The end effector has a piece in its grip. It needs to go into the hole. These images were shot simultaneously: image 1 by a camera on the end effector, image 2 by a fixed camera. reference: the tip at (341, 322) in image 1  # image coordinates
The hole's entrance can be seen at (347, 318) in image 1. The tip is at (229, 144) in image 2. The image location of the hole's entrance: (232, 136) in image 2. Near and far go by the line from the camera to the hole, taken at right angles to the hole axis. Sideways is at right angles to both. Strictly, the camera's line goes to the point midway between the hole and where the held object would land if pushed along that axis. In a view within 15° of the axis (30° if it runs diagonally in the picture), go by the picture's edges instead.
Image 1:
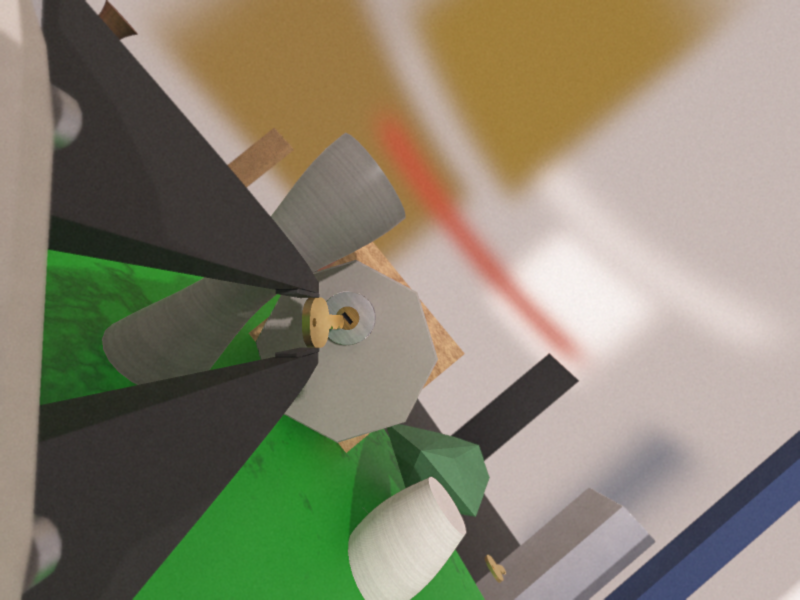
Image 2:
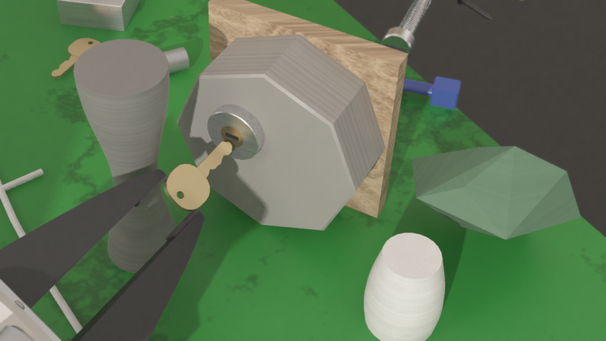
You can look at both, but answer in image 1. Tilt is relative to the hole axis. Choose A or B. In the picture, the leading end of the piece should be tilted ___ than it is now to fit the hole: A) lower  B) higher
B
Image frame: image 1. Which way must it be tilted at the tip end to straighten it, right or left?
left
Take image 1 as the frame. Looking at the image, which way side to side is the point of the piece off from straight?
Right
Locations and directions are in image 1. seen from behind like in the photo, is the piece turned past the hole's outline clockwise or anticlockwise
clockwise
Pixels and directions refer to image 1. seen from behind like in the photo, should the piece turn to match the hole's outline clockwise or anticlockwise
anticlockwise
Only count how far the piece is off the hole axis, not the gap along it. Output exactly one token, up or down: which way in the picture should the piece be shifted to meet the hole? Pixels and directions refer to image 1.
up
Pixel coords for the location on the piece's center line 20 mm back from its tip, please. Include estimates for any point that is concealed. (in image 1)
(329, 322)
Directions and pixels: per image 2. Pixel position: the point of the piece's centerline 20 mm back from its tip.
(206, 167)
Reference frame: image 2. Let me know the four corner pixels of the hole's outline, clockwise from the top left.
(225, 132), (238, 137), (238, 141), (225, 136)
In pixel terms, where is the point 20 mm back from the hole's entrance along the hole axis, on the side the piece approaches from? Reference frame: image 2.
(211, 159)
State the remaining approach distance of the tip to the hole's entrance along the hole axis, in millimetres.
3 mm
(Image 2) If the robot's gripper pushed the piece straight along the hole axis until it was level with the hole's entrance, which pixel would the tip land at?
(232, 141)
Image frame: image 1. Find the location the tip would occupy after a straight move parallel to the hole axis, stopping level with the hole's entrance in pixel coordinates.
(342, 322)
